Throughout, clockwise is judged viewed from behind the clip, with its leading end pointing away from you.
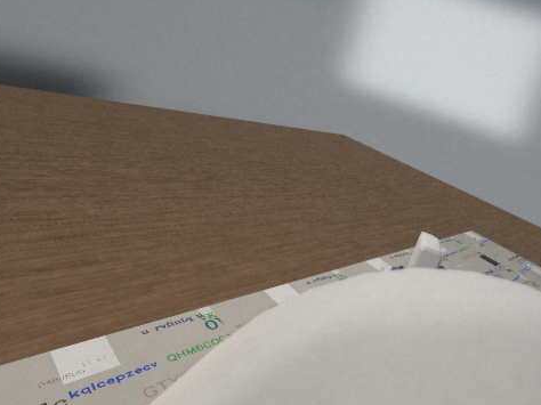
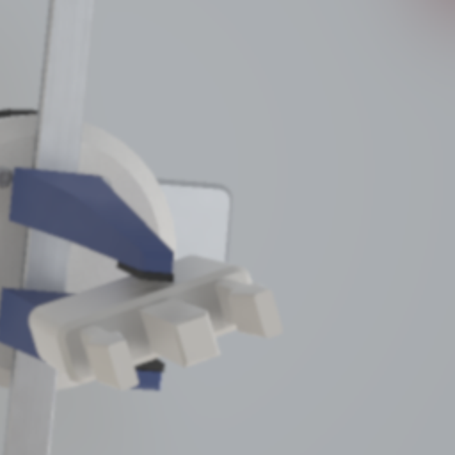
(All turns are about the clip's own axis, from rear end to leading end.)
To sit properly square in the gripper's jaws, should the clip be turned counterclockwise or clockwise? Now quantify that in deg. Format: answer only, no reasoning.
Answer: 23° counterclockwise
